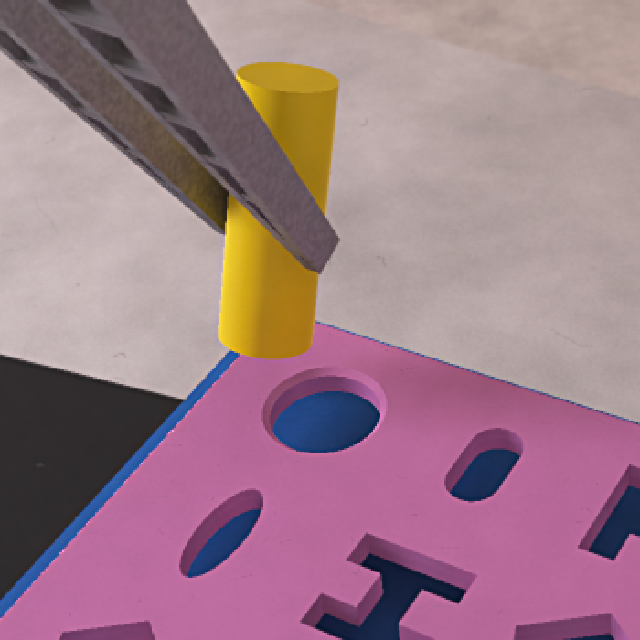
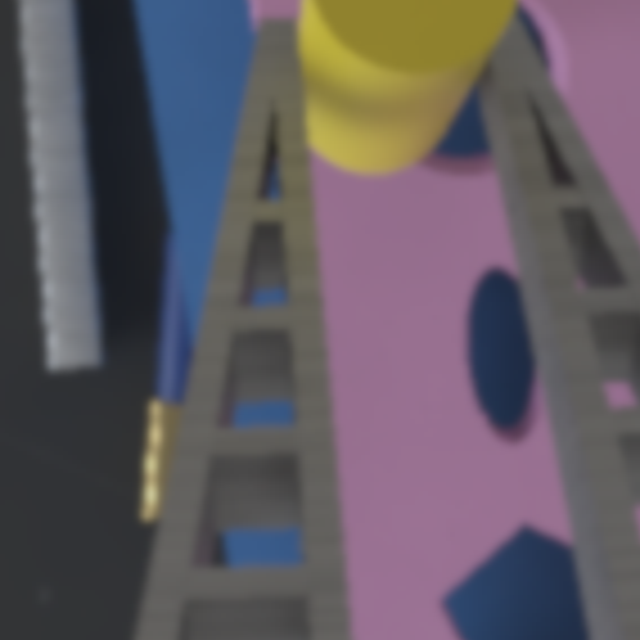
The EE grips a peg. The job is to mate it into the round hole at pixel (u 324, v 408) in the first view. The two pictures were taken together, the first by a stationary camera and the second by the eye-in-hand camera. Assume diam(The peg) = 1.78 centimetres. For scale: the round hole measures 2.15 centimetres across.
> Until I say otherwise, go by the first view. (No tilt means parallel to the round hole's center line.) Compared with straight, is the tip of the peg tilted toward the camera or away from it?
The tip is tilted 14° toward the camera.
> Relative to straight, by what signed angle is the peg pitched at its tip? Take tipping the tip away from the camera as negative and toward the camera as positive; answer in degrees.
+14°
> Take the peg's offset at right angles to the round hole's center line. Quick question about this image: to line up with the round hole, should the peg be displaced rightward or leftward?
It should be displaced rightward.
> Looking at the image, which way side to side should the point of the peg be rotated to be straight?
Right
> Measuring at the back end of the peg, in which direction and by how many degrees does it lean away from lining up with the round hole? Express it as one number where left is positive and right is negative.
-14°
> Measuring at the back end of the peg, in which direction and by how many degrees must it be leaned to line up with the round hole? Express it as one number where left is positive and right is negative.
+14°
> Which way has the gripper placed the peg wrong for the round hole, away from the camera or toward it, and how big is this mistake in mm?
Away from the camera, 8.9 mm.
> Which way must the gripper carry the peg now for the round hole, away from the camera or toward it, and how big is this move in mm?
Toward the camera, 8.9 mm.
